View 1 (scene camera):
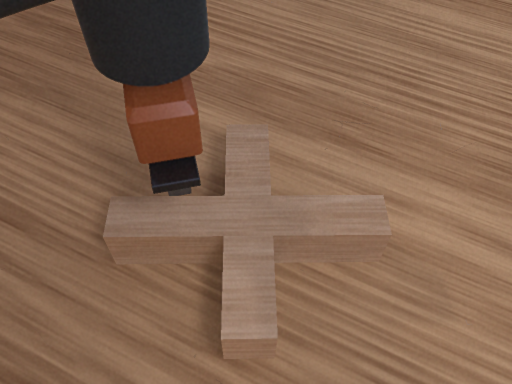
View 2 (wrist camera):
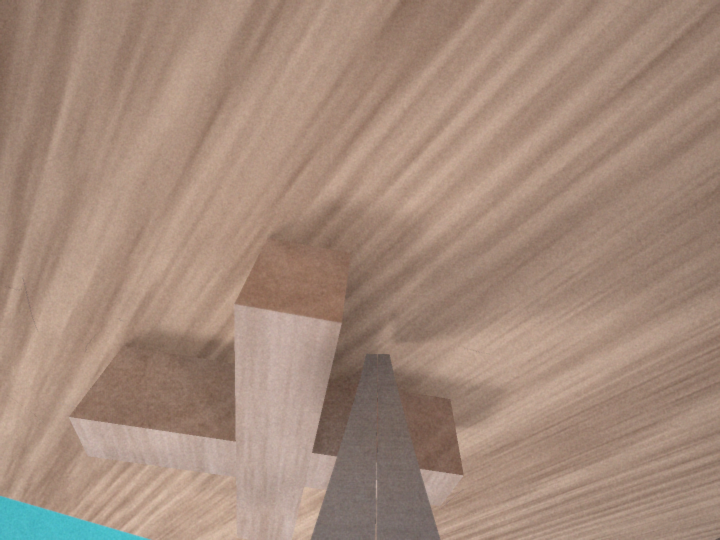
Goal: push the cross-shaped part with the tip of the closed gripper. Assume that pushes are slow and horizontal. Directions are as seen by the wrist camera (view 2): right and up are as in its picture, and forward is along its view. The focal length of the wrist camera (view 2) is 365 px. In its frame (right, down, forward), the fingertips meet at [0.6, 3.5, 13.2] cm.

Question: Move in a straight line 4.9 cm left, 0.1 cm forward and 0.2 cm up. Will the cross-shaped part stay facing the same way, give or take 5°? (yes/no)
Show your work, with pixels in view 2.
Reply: The push goes from [377, 365] to [245, 357].
In view 2, it goes mostly left.
The center of mass is at [281, 425]. Projected to the push's height, it's at [283, 418].
The push's line passes above the center of mass.
Pushing left, above the center of mass, turns it counterclockwise.
Answer: no
